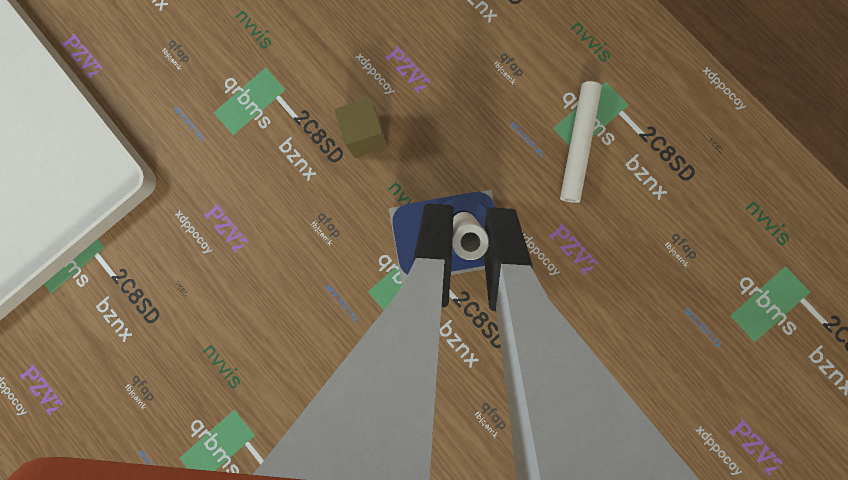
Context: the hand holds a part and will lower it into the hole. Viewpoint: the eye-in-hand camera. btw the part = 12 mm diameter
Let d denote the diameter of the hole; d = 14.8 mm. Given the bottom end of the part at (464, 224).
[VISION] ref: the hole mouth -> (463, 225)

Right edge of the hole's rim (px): (478, 225)
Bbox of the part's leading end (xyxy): [451, 212, 476, 237]
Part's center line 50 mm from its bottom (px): (467, 234)
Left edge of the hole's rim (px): (447, 225)
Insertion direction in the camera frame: [0.05, 0.08, 1.00]
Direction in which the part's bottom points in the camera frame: [0.06, -0.10, 0.99]

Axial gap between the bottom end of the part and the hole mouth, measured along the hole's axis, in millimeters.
Can't tell exactly from nearly end-on: about 0 to 23 mm. A side view would help.
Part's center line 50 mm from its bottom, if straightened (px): (469, 210)
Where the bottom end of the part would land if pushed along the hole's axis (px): (463, 225)

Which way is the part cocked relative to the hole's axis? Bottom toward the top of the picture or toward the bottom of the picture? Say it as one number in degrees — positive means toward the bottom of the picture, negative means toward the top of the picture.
-11

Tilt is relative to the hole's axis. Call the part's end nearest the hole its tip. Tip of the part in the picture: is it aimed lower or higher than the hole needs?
higher
